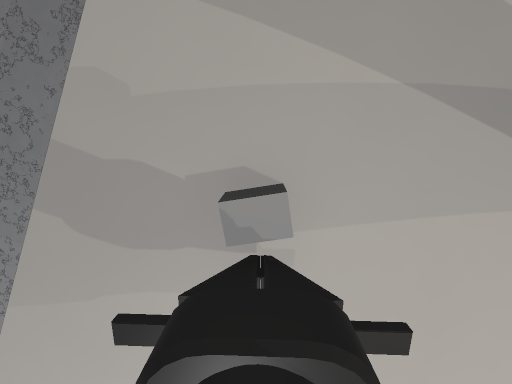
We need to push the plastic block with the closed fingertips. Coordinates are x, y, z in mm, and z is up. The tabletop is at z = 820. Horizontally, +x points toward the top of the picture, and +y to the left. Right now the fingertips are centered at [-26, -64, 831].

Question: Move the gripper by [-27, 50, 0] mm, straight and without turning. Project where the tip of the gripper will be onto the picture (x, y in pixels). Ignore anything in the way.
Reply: [194, 291]

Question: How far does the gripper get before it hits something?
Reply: All the way
